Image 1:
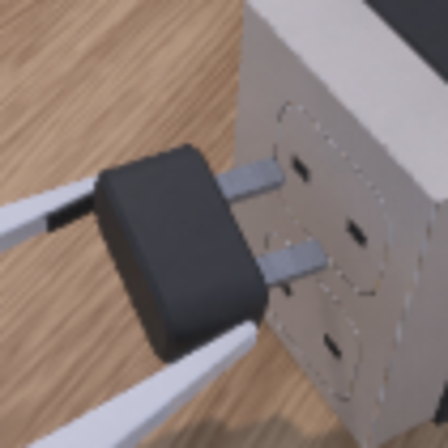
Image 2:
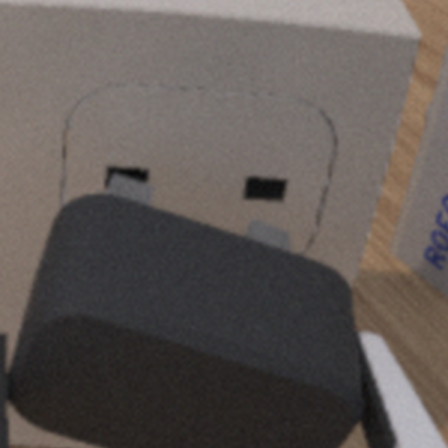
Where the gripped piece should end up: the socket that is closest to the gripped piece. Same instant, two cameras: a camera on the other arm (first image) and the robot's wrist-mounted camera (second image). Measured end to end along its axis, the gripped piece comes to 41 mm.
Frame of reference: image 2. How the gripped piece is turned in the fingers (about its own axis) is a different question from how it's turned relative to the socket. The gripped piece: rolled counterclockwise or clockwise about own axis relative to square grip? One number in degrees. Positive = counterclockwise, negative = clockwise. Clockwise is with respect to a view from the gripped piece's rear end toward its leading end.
-13

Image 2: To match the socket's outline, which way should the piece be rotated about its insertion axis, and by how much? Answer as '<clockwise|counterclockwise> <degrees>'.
counterclockwise 13

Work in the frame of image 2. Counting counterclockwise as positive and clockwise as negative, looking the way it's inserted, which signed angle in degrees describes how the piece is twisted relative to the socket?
-13°

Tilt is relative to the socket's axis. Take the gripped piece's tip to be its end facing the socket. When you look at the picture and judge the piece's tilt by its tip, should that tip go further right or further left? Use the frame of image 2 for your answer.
The tip should go further left.

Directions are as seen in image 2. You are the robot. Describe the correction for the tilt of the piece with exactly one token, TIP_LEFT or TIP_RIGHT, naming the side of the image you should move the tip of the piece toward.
TIP_LEFT
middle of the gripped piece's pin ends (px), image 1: (300, 211)
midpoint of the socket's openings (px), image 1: (328, 200)
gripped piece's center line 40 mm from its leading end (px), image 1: (131, 268)
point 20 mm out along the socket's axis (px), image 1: (251, 233)
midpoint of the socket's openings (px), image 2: (196, 184)
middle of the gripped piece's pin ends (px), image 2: (198, 210)
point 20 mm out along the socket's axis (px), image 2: (205, 264)
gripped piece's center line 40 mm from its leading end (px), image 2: (182, 408)
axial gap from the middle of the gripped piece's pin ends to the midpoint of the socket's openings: 7 mm
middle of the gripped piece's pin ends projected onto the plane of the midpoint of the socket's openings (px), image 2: (195, 183)
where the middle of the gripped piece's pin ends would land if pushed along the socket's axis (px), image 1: (327, 200)
